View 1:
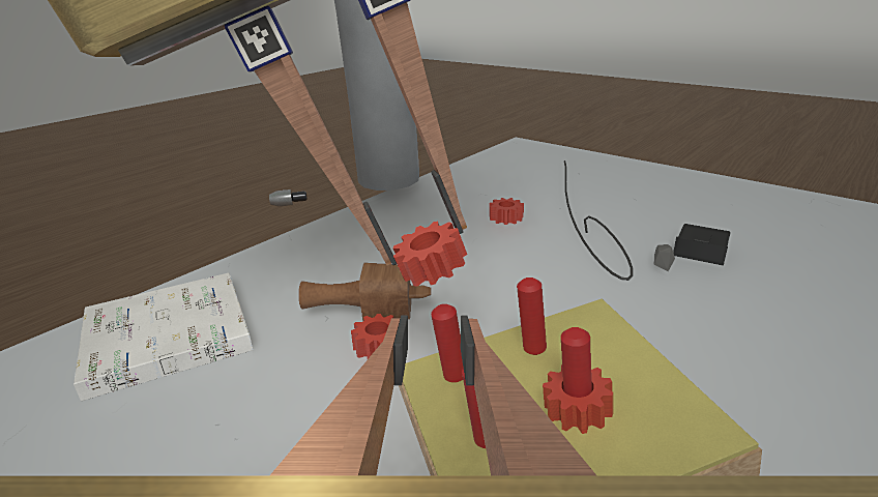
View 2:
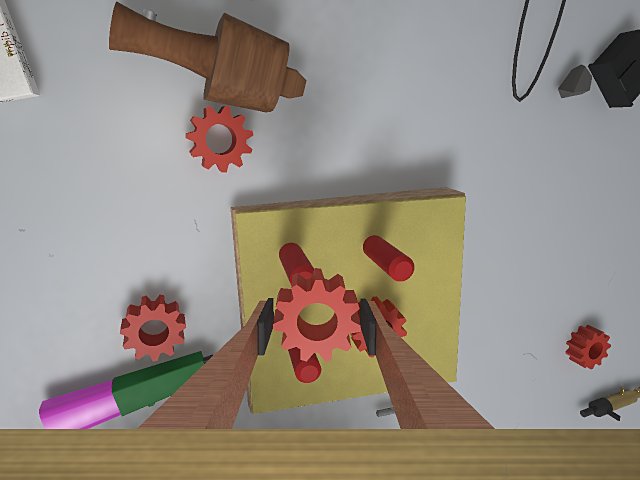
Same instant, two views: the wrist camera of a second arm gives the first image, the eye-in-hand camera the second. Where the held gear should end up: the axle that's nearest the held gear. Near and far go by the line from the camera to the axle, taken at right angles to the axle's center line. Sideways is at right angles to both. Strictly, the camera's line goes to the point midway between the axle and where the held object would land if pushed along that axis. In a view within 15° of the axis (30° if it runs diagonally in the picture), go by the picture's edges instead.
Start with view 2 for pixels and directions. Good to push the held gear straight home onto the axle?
Not yet. Tilt the held gear's rear end 9° to the right and 5° away from the viewer, pivoting on its leading end. Shift the held gear 0.8 mm to the right and 1.3 mm toward the viewer. Then slide it straight on.
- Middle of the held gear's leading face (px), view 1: (434, 264)
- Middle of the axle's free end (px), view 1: (442, 308)
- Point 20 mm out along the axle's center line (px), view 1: (436, 272)
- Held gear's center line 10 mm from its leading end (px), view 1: (427, 246)
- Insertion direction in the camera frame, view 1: [0.15, 0.86, 0.49]
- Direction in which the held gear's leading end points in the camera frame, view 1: [0.33, 0.80, 0.50]
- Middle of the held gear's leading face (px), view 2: (316, 307)
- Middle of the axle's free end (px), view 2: (304, 280)
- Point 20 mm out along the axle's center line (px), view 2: (314, 298)
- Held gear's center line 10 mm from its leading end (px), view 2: (317, 318)
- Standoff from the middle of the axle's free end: 25.2 mm
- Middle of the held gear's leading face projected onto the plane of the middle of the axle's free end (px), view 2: (304, 284)
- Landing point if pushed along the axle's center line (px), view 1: (443, 310)
